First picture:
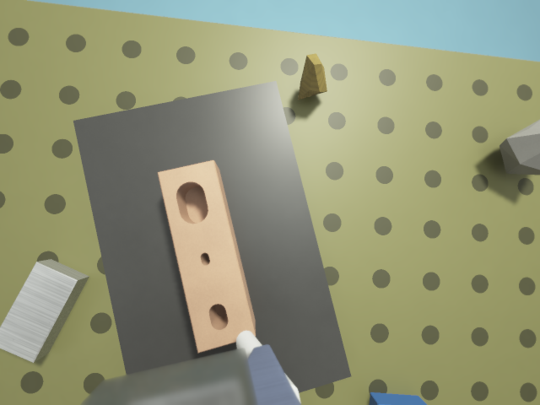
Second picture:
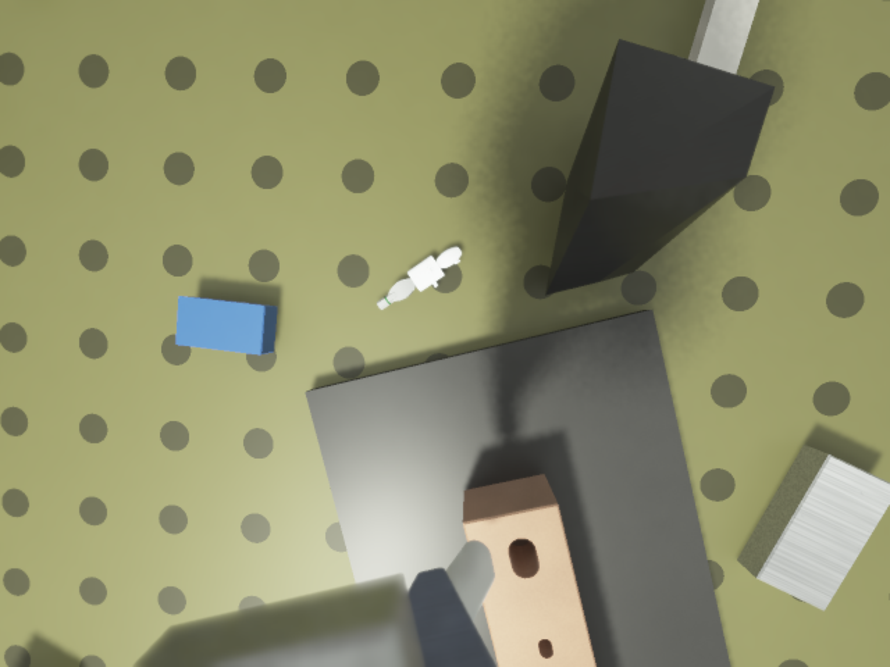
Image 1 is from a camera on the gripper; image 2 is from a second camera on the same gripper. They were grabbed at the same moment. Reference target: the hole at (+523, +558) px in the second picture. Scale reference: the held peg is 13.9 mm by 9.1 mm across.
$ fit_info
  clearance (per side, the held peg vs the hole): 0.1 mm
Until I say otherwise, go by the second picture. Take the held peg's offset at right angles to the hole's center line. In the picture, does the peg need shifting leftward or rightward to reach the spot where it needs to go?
It needs shifting rightward.

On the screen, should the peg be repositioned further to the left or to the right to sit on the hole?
It should be repositioned further to the right.

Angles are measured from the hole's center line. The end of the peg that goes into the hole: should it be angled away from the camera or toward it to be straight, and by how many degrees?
Toward the camera, 5°

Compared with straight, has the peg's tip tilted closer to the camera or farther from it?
Farther from the camera.

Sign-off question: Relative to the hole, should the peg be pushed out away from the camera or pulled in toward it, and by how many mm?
Out away from the camera, 9.7 mm

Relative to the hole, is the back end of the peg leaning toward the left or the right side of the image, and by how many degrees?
Toward the left side, 20 degrees
